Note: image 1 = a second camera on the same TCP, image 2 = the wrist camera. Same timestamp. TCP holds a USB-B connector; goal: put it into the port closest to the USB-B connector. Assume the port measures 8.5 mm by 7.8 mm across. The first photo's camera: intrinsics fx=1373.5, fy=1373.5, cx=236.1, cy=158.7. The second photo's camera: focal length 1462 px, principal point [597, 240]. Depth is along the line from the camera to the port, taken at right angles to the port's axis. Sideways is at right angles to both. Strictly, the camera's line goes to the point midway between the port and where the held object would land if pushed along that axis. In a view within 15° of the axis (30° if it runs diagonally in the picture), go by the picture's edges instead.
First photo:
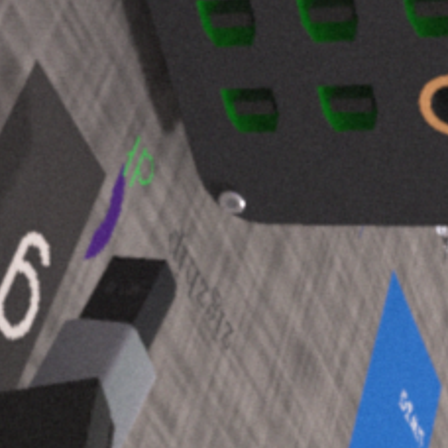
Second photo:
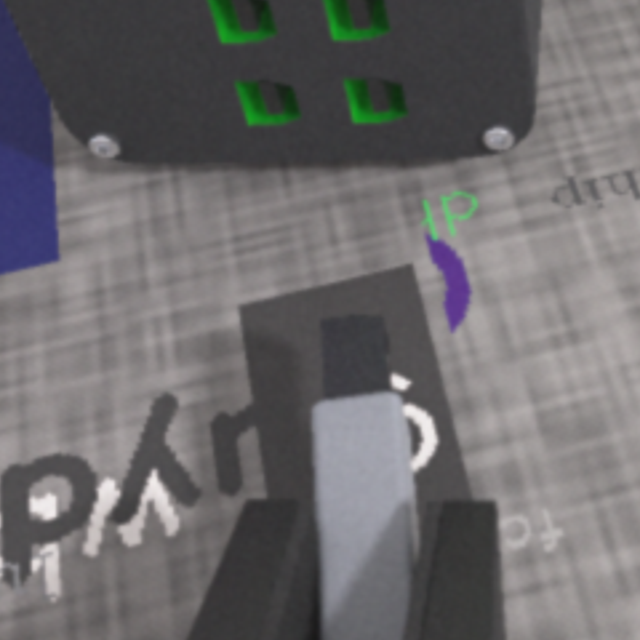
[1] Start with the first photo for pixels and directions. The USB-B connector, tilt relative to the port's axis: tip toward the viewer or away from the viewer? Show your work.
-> Tip at [148, 275]
10 mm back along its center line: [118, 333]
If it were straight, that would be at [116, 324]
The difference has a component of 8.0 px away from the viewer
At about 5.35 px/mm, that's 8.0 / 5.35 = 1.5 mm
Its back end leans asin(1.5 / 10) = 9° that way, so its tip points toward the viewer
=> Toward

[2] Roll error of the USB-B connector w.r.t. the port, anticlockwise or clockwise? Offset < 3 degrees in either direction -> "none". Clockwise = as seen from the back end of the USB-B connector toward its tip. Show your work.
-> Across its tip, its midline runs from [122, 273] to [176, 277]
Matched to the port, that would run from [122, 274] to [175, 277]
So it's rolled about 1° clockwise
=> none

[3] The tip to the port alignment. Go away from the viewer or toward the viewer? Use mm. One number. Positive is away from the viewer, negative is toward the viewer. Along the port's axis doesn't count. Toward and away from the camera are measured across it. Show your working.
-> The first photo: tip at [148, 275], port at [252, 110]
The second photo: tip at [356, 332], port at [377, 100]
Let g be the gap along the axis, d the offset away from the first photo's camera, and s the offset to the right in the first photo
s ≈ 0.7 mm
In the first photo it looks 25.3 mm out along the axis: 0.62 g + 0.79 d = 25.3
In the second photo it looks 1.8 mm across the axis (right is positive): 0.9 d + 0.44 s = 1.8
Solving: g = 38.7 mm, d = 1.7 mm
=> -1.7

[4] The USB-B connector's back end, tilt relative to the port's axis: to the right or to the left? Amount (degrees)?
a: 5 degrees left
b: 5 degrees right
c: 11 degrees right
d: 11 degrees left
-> b
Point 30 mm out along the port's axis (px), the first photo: [175, 225]
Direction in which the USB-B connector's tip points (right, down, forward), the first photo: [0.34, -0.67, 0.66]
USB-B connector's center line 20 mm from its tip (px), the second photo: [365, 478]
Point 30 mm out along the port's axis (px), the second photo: [350, 272]
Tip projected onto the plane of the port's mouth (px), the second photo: [390, 103]
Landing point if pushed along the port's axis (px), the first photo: [250, 120]
